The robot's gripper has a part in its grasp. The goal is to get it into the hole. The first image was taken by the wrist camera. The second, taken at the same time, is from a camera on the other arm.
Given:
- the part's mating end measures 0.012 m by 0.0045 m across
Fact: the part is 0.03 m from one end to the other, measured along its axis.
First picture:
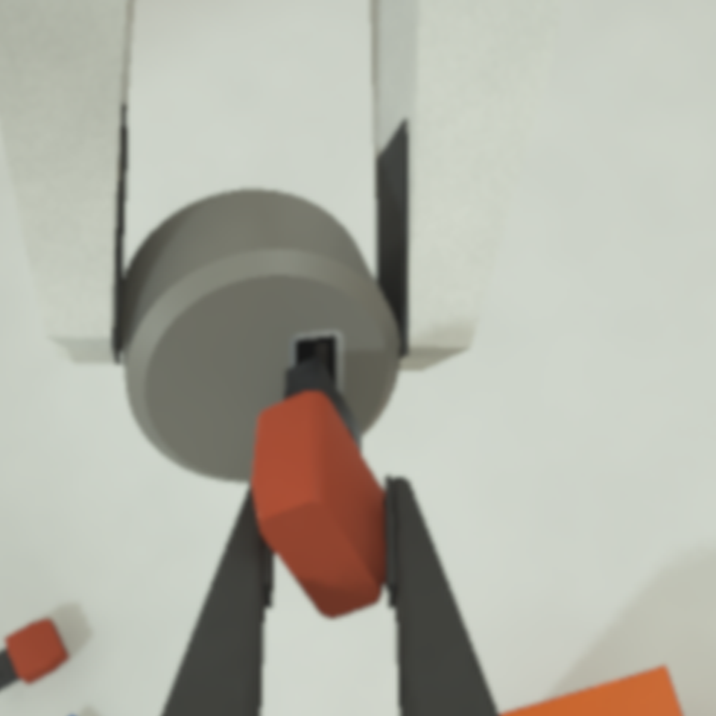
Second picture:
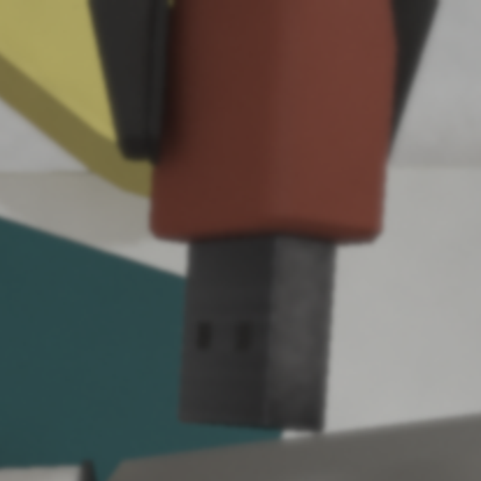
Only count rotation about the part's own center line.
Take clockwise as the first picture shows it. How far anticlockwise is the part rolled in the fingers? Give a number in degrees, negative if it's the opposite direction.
+27
